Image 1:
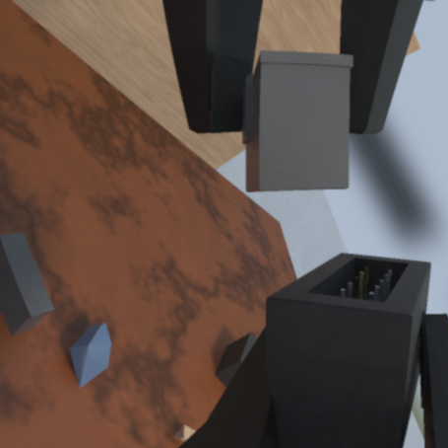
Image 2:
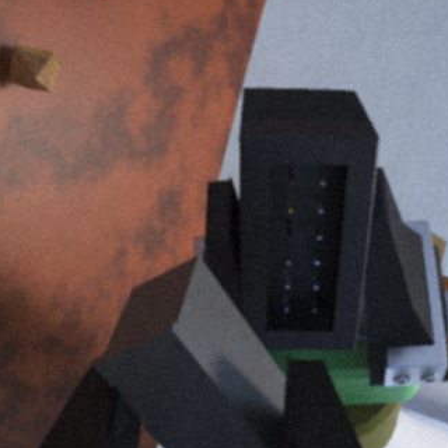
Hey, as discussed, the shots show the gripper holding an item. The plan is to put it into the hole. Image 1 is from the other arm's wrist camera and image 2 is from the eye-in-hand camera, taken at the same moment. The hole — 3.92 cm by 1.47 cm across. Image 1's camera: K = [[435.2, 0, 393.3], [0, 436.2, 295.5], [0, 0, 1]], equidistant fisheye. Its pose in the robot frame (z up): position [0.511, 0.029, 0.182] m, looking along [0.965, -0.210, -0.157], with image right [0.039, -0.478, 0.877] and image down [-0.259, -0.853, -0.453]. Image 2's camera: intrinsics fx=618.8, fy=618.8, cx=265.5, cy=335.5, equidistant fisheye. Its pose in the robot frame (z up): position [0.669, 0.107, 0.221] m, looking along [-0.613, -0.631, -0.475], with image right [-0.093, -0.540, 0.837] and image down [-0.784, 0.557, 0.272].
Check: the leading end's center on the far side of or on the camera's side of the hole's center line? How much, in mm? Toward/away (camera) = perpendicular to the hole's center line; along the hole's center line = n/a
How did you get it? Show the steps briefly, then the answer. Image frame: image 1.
Image 1: leading end at [287, 190], hole at [366, 275]
Image 2: leading end at [223, 349], hole at [304, 254]
Let g be the gap along the axis, d the offset away from image 1's camera, and s the offset to the right in image 1
s ≈ -17.9 mm
In image 1 it looks 15.9 mm out along the axis: 0.98 g + 0.22 d + 0.02 s = 15.9
In image 2 it looks 15.9 mm out along the axis: 0.51 g - 0.85 d - 0.12 s = 15.9
Solving: g = 17.8 mm, d = -5.5 mm
=> camera's side, 5.5 mm

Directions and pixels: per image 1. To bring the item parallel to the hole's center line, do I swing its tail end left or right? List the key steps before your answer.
Leading end at [287, 190]
20 mm back along its center line: [287, 93]
If it were straight, that would be at [294, 92]
The difference has a component of 7.0 px left
At about 4.92 px/mm, that's 7.0 / 4.92 = 1.4 mm
Its tail end leans asin(1.4 / 20) = 4° that way, so its leading end points right
=> right

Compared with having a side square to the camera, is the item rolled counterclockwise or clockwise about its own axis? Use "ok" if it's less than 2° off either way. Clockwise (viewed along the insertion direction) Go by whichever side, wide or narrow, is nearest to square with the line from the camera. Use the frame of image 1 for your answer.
counterclockwise

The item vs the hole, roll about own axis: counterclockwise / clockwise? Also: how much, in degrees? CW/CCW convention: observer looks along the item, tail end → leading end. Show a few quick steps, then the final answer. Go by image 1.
Across its leading end, its midline runs from [251, 192] to [321, 189]
Matched to the hole, that would run from [254, 191] to [321, 189]
So it's rolled about 31° counterclockwise
=> counterclockwise, 31°

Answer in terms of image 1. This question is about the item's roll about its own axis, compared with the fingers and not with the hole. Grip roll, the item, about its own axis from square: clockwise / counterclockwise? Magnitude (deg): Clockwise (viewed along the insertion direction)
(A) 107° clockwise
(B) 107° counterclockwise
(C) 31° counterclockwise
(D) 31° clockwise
C

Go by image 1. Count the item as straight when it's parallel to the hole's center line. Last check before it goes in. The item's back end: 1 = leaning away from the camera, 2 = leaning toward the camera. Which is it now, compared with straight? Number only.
1

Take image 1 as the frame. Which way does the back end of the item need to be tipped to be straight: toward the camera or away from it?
The back end needs to be tipped toward the camera.

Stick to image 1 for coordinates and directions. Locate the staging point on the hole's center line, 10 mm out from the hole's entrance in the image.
[370, 230]

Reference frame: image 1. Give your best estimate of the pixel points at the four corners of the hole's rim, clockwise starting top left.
[306, 292], [355, 257], [409, 263], [385, 302]

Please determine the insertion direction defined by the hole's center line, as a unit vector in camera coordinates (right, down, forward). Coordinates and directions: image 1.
[-0.08, 0.96, 0.26]

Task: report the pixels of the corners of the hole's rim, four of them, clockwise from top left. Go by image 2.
[269, 163], [348, 165], [333, 331], [266, 331]

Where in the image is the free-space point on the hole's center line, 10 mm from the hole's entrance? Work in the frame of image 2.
[307, 281]

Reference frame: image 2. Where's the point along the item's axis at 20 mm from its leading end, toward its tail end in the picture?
[209, 425]

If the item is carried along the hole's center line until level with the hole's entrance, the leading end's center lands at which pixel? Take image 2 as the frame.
[227, 296]

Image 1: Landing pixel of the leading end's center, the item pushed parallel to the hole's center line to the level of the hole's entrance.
[283, 277]
